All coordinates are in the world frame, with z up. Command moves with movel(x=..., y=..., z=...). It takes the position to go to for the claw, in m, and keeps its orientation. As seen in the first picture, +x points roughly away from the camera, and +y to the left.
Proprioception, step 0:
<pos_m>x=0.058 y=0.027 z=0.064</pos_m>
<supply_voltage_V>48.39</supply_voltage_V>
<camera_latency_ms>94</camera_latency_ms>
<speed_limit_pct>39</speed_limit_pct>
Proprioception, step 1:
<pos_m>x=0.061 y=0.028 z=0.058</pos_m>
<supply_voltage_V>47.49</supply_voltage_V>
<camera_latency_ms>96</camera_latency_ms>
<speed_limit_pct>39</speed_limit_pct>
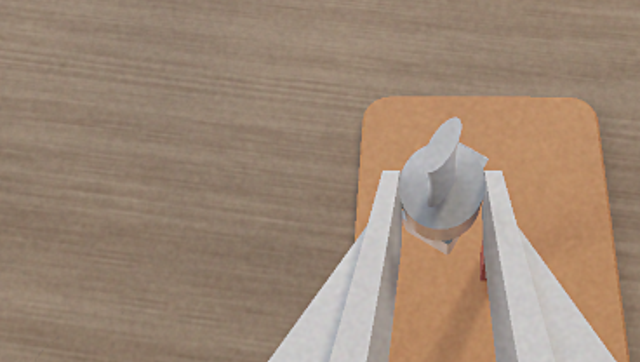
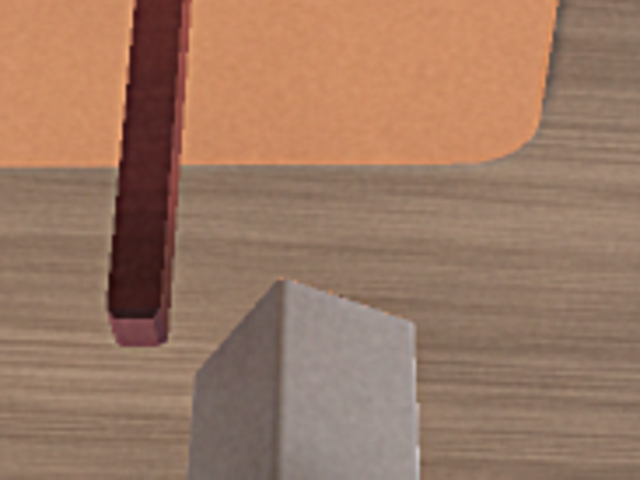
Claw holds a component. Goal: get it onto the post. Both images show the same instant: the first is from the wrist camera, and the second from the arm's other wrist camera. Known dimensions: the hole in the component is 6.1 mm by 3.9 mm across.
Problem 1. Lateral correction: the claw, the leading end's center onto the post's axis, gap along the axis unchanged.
movel(x=0.065, y=0.017, z=0.058)
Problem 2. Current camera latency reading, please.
96 ms
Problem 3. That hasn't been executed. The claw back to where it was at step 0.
movel(x=0.058, y=0.027, z=0.064)
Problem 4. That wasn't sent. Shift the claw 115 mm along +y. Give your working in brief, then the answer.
Now at x=0.061 y=0.028 z=0.058
Move by x=0.000 y=0.115 z=0.000
x: 0.061 + 0.000 = 0.061
y: 0.028 + 0.115 = 0.143
z: 0.058 + 0.000 = 0.058
Answer: movel(x=0.061, y=0.143, z=0.058)
